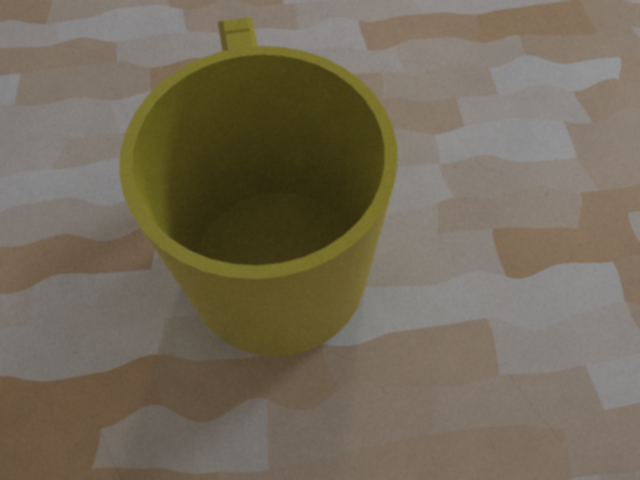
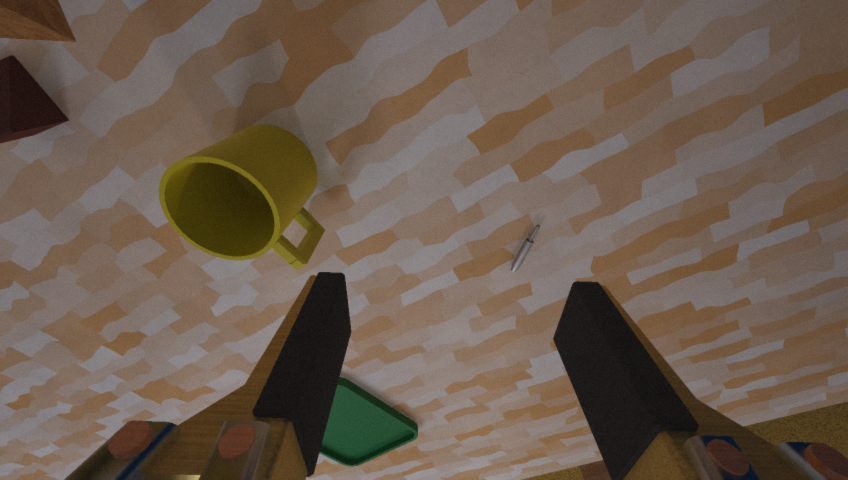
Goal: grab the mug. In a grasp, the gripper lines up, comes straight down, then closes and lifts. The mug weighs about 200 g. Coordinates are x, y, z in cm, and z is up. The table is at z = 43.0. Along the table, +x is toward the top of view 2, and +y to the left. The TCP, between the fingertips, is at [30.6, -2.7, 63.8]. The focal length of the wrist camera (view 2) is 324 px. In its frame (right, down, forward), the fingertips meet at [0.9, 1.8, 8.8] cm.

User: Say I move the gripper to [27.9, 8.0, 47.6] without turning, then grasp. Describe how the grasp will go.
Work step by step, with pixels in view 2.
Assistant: Open fingertips: [254, 178] and [332, 181]
Their height above the table: 4.6 cm
Way in: clear.
The fingers overlap it by 3.9 cm from their tips.
Width at the pads: 0.8 cm
Once gripped, the pads press on it about 10° from head-on.
Weight: about 200 g
Center of mass: [261, 190], 3.3 cm horizontally from the middle of where it's gripped
The pads can hold that.
Answer: It's held firmly, and lifts cleanly.

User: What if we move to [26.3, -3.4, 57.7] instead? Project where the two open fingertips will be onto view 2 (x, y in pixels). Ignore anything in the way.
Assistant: [398, 283] and [513, 287]

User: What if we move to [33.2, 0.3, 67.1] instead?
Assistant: [62, 327] and [470, 341]

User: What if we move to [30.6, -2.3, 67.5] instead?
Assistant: [277, 453] and [610, 464]

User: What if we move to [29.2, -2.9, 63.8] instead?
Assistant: [359, 338] and [556, 344]
